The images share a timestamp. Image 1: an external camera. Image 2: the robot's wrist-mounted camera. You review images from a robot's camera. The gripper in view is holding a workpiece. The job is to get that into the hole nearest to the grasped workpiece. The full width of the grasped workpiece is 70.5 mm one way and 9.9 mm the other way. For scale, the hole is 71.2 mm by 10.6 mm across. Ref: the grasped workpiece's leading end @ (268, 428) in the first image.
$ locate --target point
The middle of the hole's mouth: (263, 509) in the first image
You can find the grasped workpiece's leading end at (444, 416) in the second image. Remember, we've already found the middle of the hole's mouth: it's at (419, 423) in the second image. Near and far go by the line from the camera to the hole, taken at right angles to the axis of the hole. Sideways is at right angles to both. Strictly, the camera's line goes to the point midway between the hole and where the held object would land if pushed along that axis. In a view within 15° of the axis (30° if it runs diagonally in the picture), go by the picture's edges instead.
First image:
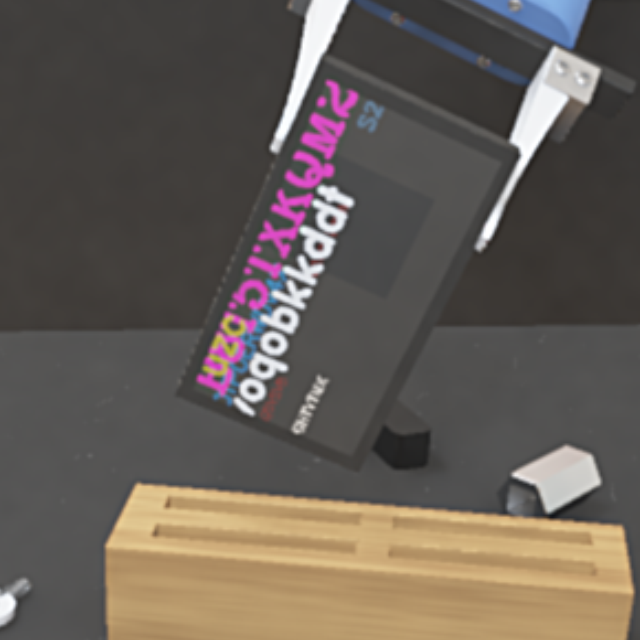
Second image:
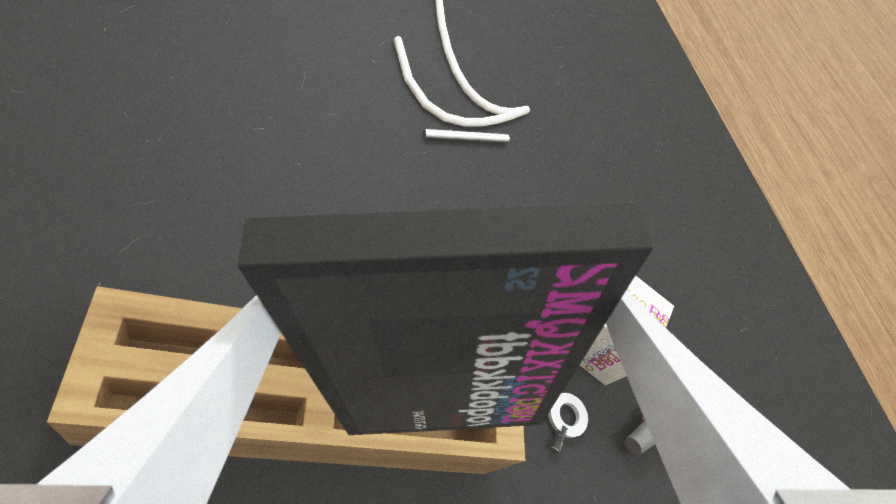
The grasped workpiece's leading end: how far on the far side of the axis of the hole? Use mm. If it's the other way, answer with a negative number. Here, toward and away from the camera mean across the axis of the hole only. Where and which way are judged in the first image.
3.8
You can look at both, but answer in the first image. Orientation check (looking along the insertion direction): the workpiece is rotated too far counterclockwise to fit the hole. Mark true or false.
True
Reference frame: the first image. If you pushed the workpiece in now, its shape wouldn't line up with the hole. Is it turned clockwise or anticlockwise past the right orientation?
It's turned anticlockwise past it.
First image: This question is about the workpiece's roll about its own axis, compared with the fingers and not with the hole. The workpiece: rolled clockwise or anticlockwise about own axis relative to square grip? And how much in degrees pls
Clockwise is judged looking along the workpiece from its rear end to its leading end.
anticlockwise, 3°
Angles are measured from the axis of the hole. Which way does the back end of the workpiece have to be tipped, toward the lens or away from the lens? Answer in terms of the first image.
Away from the lens
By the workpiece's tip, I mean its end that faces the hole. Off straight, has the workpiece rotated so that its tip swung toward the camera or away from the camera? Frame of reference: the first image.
Away from the camera
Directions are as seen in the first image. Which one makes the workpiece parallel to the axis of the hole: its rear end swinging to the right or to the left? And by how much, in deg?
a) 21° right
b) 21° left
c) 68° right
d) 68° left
b
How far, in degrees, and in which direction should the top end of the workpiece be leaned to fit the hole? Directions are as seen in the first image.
21° to the left
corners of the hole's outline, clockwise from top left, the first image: (169, 494), (362, 511), (360, 524), (163, 507)
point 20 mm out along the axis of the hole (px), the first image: (265, 459)
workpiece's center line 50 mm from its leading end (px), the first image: (326, 308)
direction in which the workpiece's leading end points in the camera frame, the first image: [-0.41, 0.77, 0.48]
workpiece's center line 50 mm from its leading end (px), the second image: (445, 372)
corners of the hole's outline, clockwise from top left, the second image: (336, 401), (495, 418), (496, 443), (333, 428)
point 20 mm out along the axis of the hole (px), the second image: (436, 412)
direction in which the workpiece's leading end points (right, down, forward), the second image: [-0.01, 0.51, 0.86]
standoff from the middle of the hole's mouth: 30.2 mm
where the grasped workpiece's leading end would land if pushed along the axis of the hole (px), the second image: (418, 432)
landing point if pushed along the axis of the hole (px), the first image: (266, 505)
